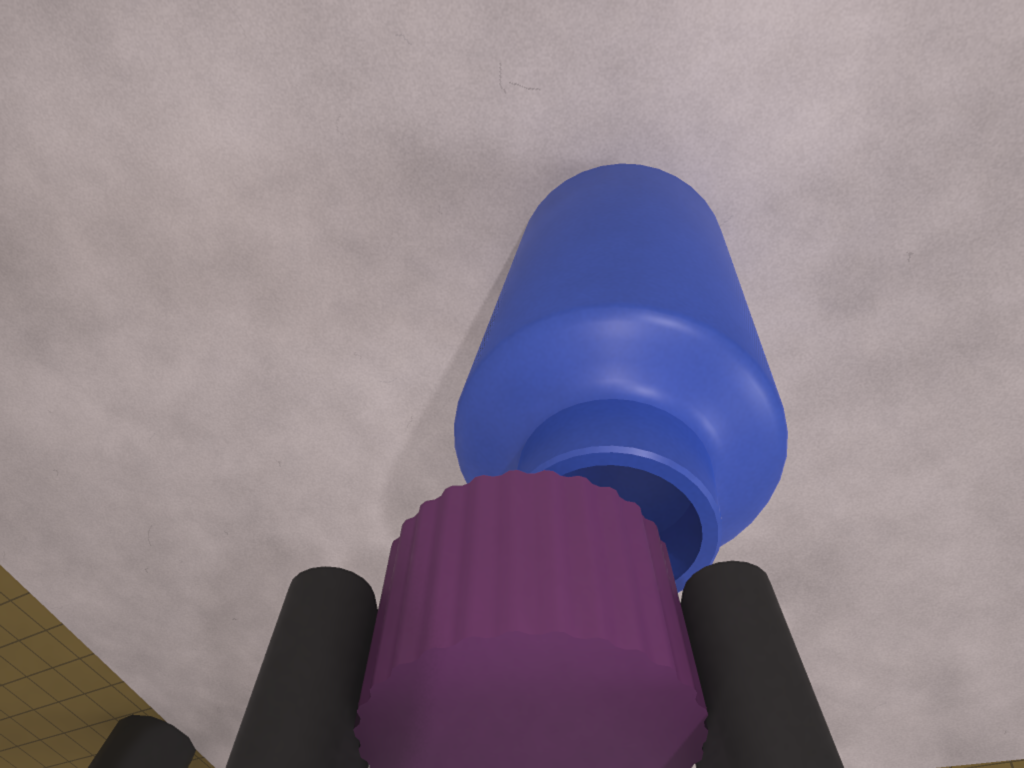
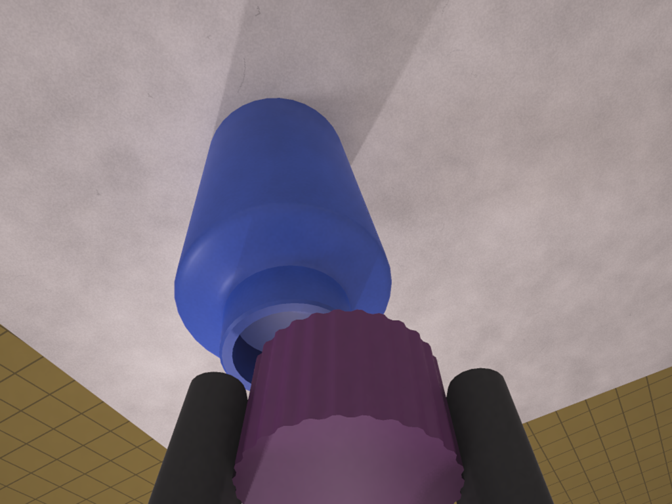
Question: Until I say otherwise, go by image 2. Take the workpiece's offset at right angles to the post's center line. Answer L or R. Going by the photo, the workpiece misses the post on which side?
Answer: R
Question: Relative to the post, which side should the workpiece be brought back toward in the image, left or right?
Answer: Left
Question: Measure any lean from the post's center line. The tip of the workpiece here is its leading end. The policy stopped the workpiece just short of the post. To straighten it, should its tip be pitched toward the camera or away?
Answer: Its tip should be pitched toward the camera.
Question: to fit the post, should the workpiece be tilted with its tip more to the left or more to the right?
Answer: left
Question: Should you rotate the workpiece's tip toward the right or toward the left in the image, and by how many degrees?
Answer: Toward the left, 7.8°
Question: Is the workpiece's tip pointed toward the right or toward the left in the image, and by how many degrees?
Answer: Toward the right, 7.8°
